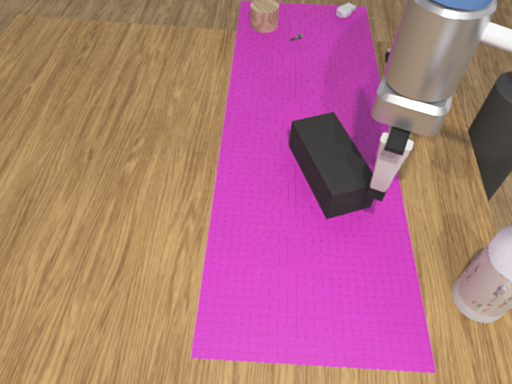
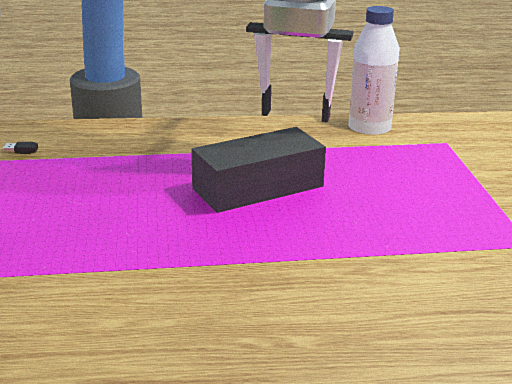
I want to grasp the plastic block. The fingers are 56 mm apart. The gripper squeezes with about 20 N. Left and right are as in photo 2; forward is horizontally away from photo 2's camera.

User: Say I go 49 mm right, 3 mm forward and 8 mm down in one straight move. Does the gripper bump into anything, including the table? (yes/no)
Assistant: no
